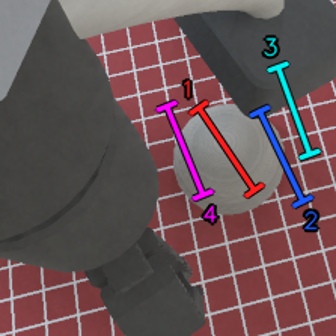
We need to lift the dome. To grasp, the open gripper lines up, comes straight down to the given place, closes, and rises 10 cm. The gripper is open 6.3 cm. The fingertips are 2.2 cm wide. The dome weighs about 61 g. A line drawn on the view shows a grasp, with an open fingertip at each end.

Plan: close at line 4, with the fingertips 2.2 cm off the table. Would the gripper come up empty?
Yes.
